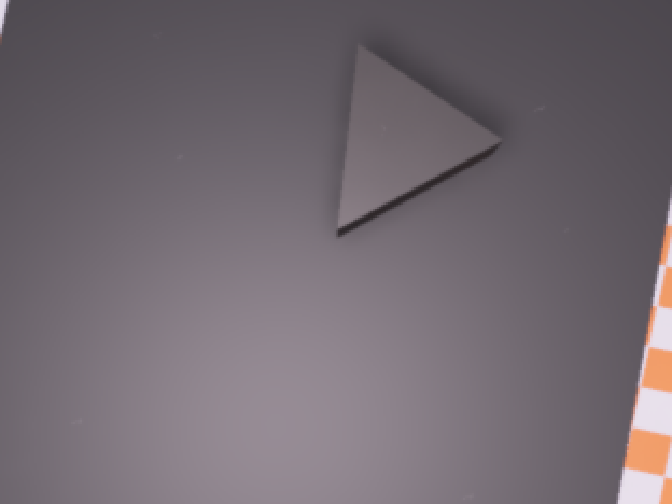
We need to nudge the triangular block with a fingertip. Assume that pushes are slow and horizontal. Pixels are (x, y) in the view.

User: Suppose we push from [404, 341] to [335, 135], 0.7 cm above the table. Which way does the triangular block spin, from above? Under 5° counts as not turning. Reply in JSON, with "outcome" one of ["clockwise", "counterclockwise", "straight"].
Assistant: {"outcome": "clockwise"}
